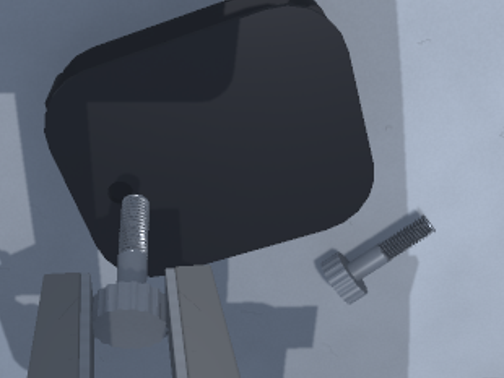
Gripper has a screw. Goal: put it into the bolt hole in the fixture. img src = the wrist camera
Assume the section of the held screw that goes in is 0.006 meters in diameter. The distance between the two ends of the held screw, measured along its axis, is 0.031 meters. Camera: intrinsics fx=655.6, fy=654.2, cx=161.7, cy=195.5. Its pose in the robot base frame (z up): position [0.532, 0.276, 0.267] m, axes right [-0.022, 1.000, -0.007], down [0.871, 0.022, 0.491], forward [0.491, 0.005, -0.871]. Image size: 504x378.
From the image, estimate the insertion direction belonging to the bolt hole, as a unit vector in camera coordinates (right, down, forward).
[0.01, -0.49, 0.87]

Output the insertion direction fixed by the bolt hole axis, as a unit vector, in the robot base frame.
[0.00, 0.00, -1.00]

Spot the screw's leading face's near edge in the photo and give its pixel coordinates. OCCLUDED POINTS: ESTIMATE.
(136, 193)

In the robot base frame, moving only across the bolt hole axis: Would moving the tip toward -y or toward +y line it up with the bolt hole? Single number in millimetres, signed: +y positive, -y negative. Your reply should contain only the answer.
-5

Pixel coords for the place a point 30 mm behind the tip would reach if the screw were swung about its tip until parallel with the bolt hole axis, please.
(128, 288)

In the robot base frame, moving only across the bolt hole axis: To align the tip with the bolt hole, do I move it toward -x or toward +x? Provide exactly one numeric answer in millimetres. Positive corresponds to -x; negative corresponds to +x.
-9

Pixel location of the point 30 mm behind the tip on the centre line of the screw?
(129, 325)

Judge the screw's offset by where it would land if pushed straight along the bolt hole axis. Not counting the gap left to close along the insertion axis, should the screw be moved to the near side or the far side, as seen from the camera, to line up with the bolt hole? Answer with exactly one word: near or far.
far

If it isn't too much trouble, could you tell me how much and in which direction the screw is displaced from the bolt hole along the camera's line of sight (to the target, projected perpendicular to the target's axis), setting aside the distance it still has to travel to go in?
9 mm toward the camera

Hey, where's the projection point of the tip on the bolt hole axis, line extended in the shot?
(114, 235)

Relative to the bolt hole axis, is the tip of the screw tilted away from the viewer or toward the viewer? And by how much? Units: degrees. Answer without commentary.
toward, 18.6 degrees

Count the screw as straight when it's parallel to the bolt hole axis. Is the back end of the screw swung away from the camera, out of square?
Yes

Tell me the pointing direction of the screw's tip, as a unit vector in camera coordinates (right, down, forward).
[0.01, -0.74, 0.67]

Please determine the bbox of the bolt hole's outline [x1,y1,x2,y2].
[107, 181, 133, 203]

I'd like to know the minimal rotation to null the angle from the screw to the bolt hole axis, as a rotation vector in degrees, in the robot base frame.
[0, -19, 0]

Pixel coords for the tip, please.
(135, 202)

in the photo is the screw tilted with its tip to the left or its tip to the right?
left

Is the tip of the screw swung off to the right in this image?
No.

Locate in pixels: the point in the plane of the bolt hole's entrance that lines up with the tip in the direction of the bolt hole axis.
(138, 162)

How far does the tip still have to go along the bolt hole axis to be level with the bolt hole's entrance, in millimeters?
20 mm

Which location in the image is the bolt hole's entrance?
(120, 192)

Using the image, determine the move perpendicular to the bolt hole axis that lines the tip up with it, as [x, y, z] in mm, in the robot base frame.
[8.5, -4.5, 0.0]
